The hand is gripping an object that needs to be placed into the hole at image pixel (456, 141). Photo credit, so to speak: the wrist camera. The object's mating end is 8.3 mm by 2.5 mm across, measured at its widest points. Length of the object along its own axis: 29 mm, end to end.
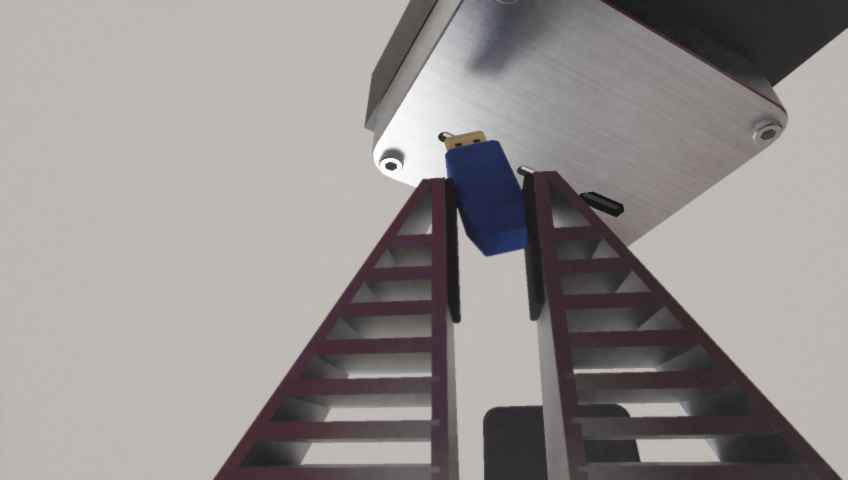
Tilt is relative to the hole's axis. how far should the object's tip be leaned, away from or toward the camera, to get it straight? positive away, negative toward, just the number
-4°
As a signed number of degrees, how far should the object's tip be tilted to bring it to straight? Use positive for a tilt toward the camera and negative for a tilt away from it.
+4°
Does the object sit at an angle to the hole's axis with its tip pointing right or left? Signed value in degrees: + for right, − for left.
-12
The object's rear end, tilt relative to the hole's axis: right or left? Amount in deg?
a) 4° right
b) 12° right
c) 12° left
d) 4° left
b
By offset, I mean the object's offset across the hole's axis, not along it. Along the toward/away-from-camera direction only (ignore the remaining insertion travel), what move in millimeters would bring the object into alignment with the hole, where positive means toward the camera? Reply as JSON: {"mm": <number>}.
{"mm": -9.0}
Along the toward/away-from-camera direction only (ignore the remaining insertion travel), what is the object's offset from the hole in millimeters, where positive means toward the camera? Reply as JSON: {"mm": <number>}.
{"mm": 9.0}
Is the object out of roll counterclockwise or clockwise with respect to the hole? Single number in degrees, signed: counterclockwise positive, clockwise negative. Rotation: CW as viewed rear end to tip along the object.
34
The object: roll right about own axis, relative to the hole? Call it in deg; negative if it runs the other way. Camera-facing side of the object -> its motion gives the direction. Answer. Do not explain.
-34
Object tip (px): [463, 137]
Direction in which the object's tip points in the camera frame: [-0.19, -0.72, 0.66]
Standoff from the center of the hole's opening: 9.0 mm
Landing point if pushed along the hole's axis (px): [463, 109]
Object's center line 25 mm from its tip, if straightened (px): [466, 235]
